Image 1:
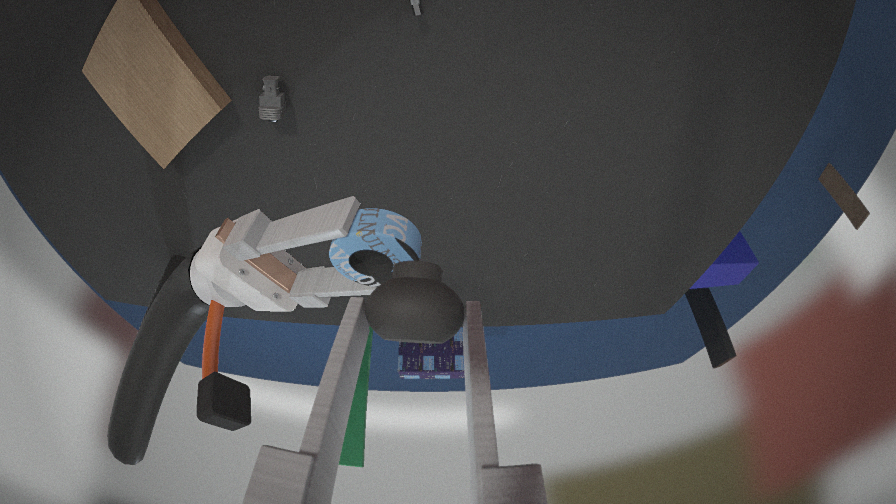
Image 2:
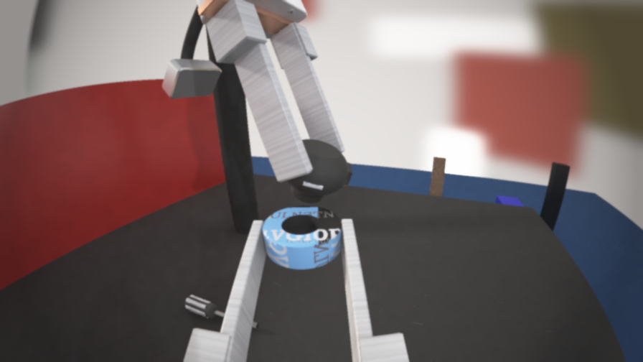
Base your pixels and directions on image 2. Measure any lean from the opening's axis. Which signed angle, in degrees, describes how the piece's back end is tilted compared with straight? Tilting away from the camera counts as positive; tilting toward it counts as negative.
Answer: -11°

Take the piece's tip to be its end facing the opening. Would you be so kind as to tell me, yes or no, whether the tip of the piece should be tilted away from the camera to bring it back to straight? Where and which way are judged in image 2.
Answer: No

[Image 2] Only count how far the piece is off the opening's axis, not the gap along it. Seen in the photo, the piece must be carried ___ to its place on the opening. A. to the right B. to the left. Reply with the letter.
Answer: B

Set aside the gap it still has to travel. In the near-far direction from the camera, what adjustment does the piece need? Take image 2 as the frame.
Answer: Move it nearer the camera.

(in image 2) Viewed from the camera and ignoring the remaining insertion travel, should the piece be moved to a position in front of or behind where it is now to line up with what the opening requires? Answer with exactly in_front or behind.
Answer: in_front

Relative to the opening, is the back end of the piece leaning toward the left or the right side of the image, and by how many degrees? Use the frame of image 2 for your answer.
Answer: Toward the right side, 16 degrees
